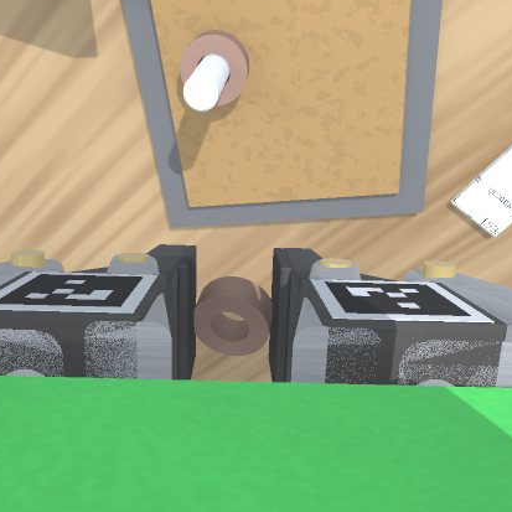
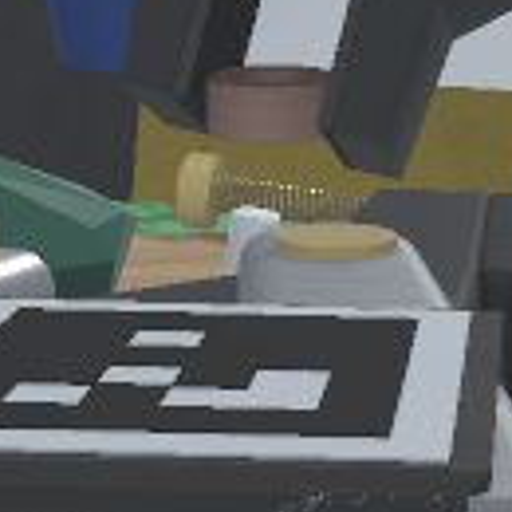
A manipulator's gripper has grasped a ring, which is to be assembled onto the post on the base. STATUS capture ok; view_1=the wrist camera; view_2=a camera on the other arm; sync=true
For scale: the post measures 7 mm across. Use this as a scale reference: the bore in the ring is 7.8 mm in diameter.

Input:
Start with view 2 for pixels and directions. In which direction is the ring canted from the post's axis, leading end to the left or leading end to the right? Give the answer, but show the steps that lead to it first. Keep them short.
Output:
Leading end at (273, 130)
10 mm back along its center line: (271, 47)
If it were straight, that would be at (281, 48)
The difference has a component of 10.3 px to the left
At about 8.52 px/mm, that's 10.3 / 8.52 = 1.2 mm
Its rear end leans asin(1.2 / 10) = 7° that way, so its leading end points to the right
=> Right

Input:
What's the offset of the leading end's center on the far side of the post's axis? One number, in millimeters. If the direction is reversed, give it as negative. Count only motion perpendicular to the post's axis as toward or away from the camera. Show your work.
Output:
View 2: leading end at (273, 130), post at (256, 212)
View 1: leading end at (236, 306), post at (200, 94)
Let g be the gap along the axis, d the offset away from view 2's camera, and s the offset to the right in view 2
s ≈ 1.2 mm
In view 2 it looks 10.0 mm out along the axis: 0.98 g + 0.22 d = 10.0
In view 1 it looks 31.1 mm out along the axis: 0.29 g - 0.69 d - 0.67 s = 31.1
Solving: g = 18.8 mm, d = -38.3 mm
=> -38.3

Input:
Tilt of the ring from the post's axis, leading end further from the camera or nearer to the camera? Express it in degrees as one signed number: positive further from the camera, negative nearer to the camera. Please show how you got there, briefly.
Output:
If it were straight, the ring would be seen about 80° from end-on
It's seen about 78° from end-on
Its rear end leans 80 - 78 = 2° nearer to the camera, so its leading end points further from the camera
=> +2
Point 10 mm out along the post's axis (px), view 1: (191, 108)
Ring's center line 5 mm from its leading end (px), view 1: (231, 321)
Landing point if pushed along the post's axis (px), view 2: (258, 282)
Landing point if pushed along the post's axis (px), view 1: (244, 258)

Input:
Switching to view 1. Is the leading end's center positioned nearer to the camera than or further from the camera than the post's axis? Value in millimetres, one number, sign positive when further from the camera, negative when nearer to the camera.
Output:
+33.7
